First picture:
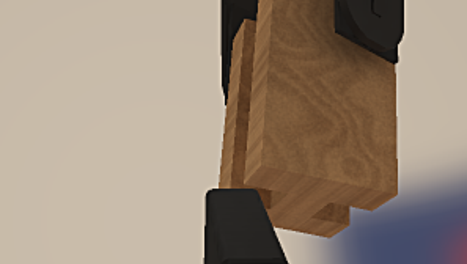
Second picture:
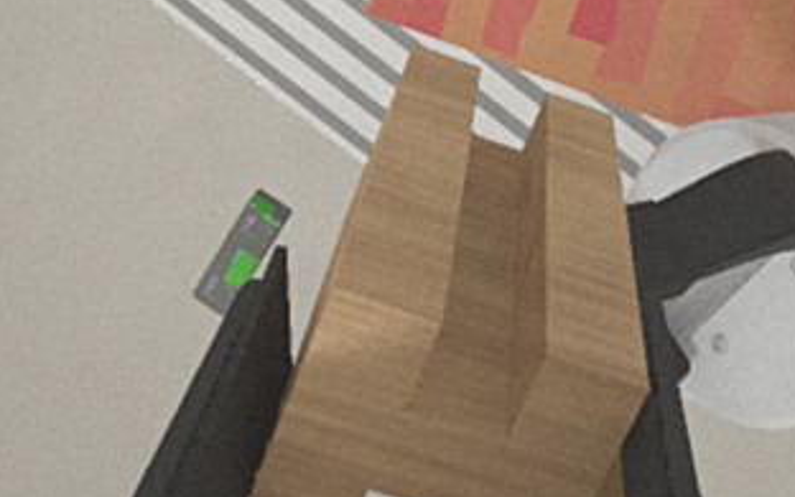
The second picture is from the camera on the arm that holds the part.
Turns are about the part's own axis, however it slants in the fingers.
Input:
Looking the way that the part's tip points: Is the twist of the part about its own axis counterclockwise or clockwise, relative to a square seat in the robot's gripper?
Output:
clockwise

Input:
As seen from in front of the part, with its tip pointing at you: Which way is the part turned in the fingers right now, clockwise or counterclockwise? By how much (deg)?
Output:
19 degrees counterclockwise

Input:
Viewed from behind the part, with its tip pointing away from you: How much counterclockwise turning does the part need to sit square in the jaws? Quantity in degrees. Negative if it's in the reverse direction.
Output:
19

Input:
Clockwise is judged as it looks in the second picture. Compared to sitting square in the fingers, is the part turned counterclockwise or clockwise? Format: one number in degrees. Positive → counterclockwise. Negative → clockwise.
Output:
-19
